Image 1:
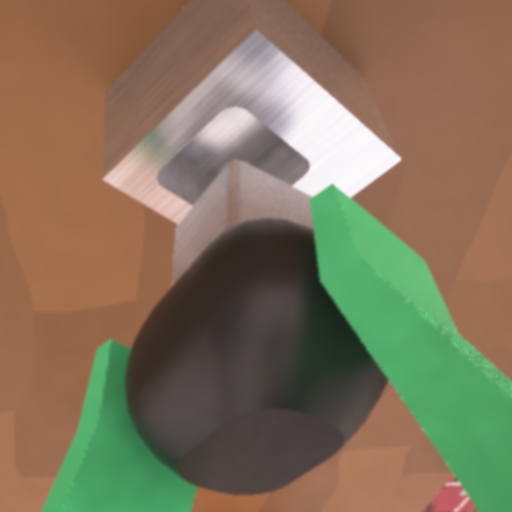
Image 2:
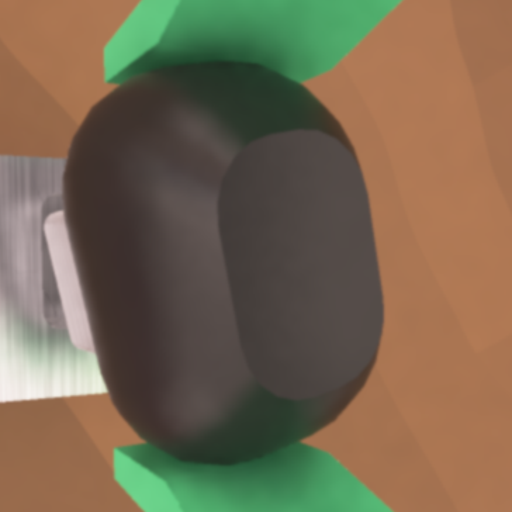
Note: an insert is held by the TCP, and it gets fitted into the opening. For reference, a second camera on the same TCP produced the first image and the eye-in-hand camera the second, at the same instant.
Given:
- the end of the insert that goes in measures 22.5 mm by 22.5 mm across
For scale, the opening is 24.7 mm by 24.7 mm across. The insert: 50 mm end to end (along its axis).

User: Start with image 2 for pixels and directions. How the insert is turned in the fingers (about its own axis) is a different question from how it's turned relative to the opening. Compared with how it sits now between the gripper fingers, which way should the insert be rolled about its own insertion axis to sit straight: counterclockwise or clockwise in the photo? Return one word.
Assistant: clockwise
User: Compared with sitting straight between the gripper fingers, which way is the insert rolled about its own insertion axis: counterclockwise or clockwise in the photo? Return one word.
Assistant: counterclockwise
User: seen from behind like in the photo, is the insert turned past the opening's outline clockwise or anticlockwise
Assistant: anticlockwise
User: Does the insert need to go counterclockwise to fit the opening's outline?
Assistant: No
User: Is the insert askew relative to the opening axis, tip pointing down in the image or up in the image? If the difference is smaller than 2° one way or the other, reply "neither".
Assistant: Down
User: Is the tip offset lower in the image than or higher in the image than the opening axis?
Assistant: Lower
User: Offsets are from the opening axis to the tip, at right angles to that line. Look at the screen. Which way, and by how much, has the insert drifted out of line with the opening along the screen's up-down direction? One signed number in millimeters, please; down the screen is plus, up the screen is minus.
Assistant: +1.0 mm
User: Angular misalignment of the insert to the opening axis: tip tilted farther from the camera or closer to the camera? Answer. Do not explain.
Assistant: Closer
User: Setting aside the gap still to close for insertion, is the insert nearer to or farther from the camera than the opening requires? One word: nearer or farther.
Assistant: nearer
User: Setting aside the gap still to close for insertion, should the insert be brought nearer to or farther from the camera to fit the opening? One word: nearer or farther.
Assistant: farther
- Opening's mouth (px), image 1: (234, 172)
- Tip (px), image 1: (250, 216)
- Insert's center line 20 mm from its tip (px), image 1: (252, 295)
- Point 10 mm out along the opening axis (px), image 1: (240, 205)
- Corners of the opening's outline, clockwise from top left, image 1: (149, 179), (233, 100), (317, 166), (235, 232)
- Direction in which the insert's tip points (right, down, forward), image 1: [-0.02, -0.72, 0.69]
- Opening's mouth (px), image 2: (108, 261)
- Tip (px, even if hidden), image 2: (119, 269)
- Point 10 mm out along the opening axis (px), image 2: (124, 265)
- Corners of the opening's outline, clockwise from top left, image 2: (40, 192), (170, 196), (168, 323), (43, 329)
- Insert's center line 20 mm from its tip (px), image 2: (172, 268)
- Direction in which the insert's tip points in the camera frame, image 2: [-0.45, -0.08, 0.89]
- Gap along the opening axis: 1.26 cm
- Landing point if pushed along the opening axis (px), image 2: (99, 265)
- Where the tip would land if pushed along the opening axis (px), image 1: (242, 174)
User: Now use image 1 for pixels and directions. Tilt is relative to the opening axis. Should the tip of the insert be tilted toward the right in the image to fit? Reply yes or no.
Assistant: no
